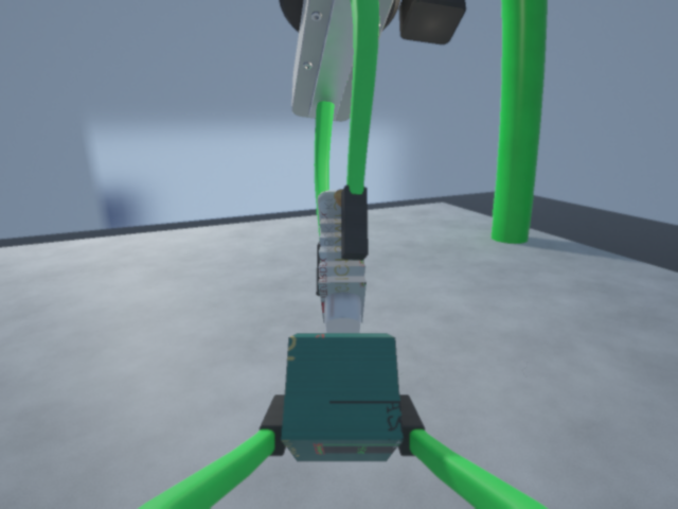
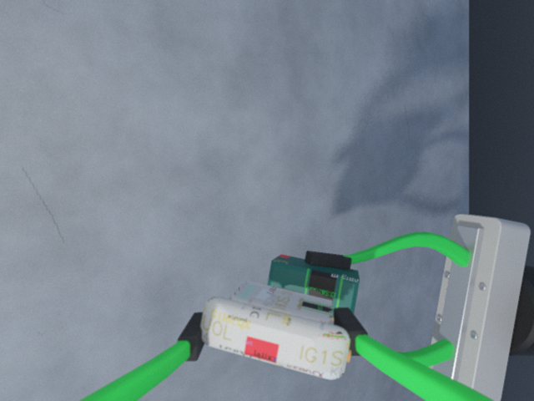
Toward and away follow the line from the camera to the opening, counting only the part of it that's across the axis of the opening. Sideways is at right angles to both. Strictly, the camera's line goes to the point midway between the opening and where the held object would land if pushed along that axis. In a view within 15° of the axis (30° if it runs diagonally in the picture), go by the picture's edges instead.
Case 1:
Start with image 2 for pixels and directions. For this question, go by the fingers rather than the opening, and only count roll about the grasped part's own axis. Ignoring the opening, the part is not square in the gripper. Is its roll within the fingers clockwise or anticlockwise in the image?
Clockwise
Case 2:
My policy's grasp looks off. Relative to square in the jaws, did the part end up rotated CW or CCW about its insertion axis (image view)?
CW
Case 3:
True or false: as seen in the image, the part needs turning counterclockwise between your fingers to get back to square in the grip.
True
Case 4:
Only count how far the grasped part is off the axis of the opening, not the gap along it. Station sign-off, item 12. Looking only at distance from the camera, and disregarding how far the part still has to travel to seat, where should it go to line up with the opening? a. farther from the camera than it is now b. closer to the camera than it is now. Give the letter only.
a
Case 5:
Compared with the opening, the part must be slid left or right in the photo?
Right
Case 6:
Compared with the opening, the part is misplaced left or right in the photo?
Left
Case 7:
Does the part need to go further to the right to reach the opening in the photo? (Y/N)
Y
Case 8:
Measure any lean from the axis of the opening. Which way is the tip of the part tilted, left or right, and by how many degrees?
Left, 2 degrees
